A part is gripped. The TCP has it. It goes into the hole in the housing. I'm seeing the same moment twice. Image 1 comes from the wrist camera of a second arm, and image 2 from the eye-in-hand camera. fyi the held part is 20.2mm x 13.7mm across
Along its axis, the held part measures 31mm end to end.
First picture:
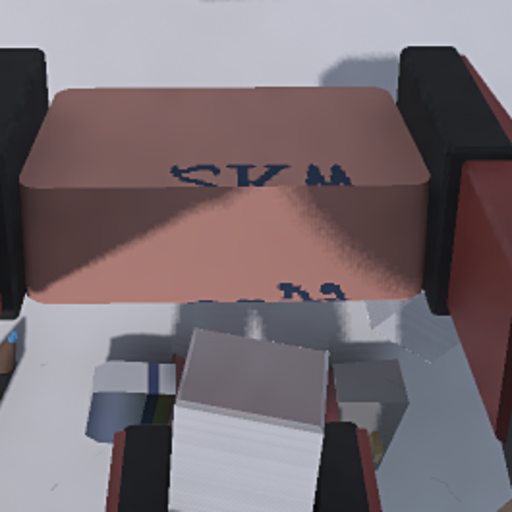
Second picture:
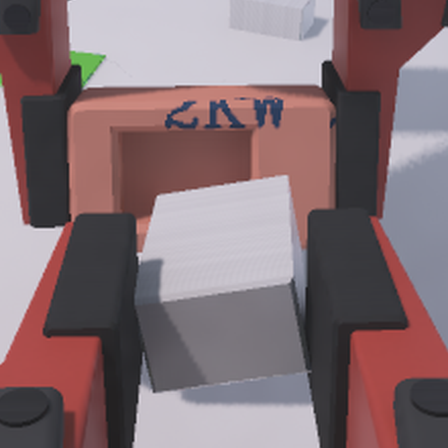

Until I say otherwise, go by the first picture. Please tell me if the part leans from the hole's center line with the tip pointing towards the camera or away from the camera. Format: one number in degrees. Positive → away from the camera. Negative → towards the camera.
-7.8

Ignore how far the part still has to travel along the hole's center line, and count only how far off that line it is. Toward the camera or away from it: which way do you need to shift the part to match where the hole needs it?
Toward

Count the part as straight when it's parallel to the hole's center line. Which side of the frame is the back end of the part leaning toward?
Left

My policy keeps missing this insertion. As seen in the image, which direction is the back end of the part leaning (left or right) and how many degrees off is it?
Left, 3.6 degrees

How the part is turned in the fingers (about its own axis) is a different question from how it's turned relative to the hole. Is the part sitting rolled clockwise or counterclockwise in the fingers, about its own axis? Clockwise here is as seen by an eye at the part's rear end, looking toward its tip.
Counterclockwise

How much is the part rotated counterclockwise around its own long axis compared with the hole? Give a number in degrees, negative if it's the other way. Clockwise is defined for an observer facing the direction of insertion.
10.1

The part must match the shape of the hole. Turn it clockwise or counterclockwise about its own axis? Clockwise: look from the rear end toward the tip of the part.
Clockwise

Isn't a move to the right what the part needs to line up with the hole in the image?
No
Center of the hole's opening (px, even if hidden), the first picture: (201, 240)
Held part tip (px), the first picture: (255, 374)
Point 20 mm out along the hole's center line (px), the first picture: (202, 368)
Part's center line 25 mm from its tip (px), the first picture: (242, 497)
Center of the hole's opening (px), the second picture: (185, 179)
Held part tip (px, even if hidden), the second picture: (230, 223)
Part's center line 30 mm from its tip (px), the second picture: (221, 334)
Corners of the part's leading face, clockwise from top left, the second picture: (162, 196), (284, 177), (297, 249), (178, 267)
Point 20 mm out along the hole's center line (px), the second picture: (182, 215)
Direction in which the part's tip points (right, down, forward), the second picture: [0.04, -0.30, 0.95]
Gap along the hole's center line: 21.9 mm
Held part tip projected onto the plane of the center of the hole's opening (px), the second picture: (227, 183)
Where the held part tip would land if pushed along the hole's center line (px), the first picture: (256, 236)

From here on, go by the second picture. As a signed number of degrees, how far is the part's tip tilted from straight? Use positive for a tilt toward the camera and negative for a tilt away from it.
+8.0°

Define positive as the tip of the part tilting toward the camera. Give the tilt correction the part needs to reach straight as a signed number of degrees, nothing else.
-8.0
